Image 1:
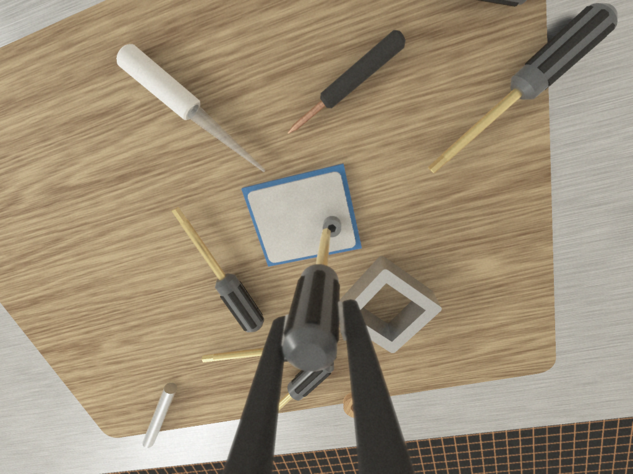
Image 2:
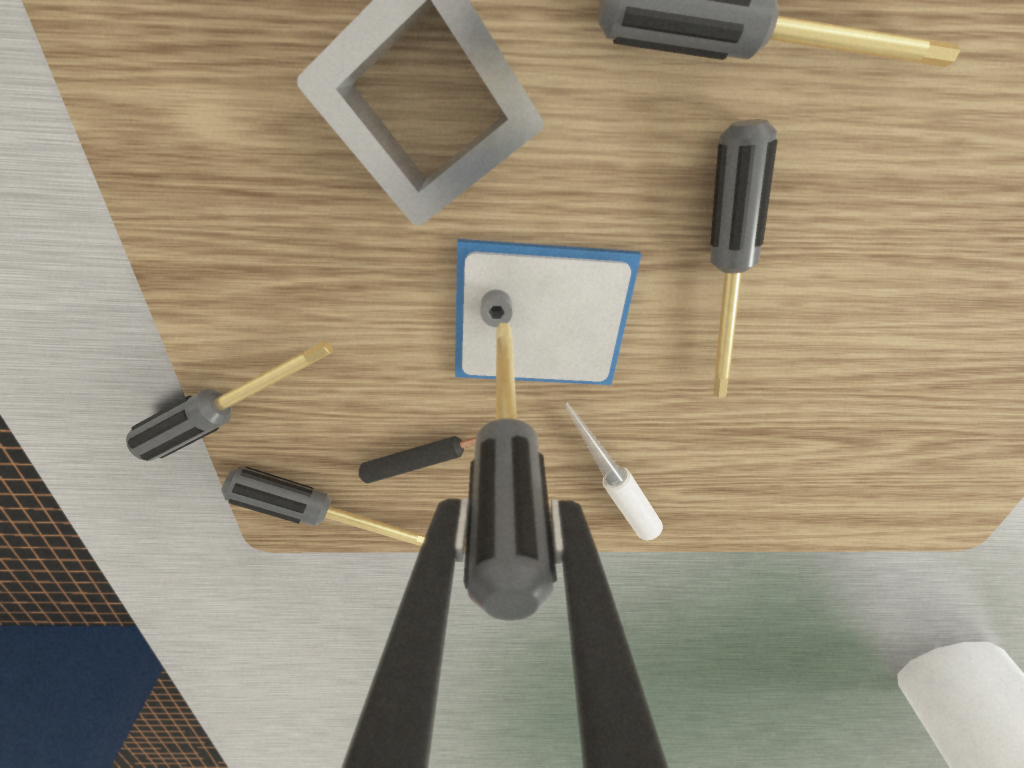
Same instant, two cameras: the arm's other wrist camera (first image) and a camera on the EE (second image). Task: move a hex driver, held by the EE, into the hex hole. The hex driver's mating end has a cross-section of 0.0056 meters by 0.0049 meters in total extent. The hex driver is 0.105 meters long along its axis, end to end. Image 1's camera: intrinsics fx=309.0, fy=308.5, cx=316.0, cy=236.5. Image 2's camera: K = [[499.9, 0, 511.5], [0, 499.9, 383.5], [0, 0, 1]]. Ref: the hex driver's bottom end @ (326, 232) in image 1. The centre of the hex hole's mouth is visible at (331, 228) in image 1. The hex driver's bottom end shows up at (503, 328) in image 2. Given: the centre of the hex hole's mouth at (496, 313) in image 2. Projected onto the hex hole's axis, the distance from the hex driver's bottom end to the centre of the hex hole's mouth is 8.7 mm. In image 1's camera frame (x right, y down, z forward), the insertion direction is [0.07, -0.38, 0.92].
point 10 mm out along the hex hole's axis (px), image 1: (331, 234)
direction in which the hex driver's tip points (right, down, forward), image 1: [0.08, -0.36, 0.93]
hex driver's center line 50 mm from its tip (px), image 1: (320, 270)
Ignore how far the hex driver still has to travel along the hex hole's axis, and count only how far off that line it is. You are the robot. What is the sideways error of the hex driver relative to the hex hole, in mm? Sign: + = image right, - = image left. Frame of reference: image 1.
-3 mm
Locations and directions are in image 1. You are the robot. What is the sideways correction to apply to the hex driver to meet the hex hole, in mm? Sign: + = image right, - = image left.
+3 mm
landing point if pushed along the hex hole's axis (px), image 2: (503, 317)
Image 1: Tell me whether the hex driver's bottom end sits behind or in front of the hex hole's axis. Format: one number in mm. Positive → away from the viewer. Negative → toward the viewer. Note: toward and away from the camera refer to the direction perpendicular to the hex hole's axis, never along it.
-1
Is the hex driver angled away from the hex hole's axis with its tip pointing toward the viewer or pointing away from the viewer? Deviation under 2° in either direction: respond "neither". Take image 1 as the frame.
neither
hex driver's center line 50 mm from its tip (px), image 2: (506, 418)
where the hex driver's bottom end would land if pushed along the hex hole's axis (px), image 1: (326, 227)
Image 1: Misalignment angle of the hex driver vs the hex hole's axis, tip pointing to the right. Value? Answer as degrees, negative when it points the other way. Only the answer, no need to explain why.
+1
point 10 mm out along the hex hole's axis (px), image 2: (496, 325)
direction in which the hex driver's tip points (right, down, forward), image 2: [-0.03, -0.58, 0.81]
